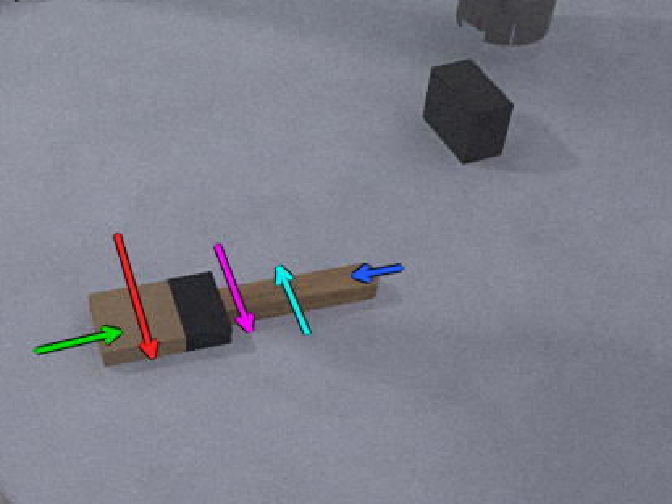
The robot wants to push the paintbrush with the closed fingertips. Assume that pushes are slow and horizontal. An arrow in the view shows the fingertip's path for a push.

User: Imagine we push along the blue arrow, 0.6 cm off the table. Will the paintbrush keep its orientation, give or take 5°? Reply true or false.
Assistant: true
